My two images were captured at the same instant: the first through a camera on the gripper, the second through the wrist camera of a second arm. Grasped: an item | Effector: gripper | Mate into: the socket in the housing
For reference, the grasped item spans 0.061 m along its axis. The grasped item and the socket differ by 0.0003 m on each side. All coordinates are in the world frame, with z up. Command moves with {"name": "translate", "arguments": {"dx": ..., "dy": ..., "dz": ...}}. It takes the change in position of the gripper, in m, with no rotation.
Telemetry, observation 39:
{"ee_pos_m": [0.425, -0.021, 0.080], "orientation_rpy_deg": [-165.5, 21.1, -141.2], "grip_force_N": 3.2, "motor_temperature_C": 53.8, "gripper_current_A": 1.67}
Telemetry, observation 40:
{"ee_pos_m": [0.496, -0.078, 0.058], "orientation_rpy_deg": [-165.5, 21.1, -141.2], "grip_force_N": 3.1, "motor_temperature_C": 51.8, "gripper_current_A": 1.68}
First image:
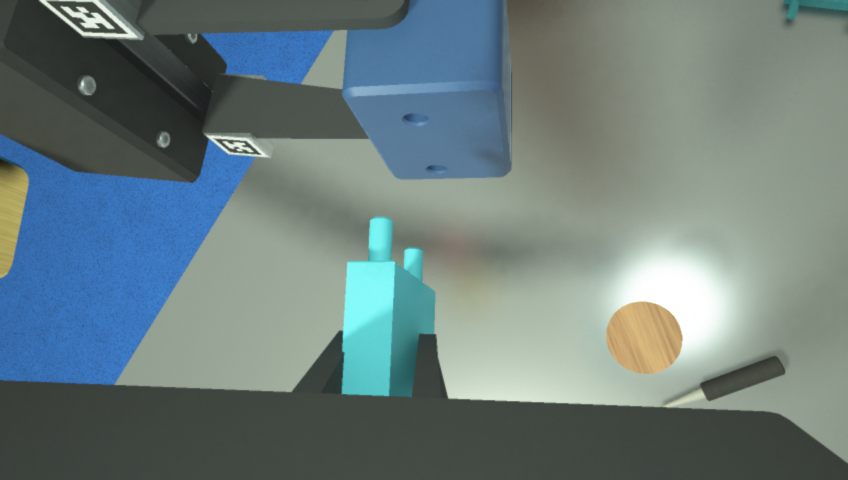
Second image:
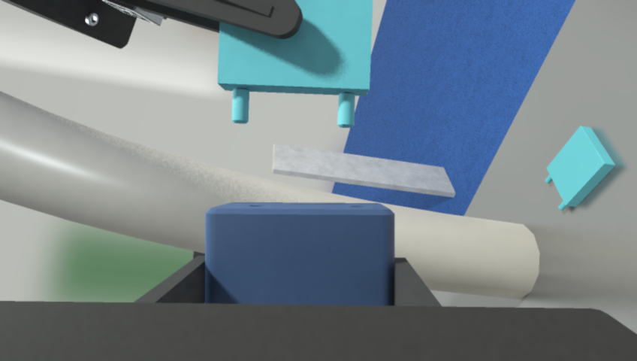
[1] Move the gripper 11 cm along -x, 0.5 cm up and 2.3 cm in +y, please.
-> {"name": "translate", "arguments": {"dx": -0.110, "dy": 0.023, "dz": 0.005}}
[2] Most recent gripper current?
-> 1.68 A
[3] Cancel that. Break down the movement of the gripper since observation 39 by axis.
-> [0.071, -0.057, -0.022]
